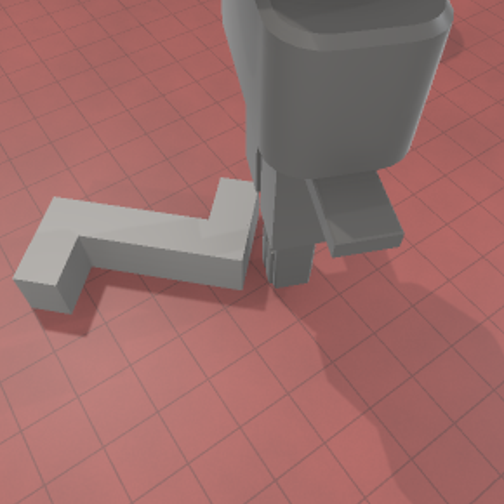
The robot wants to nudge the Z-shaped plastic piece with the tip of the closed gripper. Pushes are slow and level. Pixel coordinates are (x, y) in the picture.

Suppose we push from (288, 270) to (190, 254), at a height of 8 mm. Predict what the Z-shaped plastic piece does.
It slides along with almost no turn.
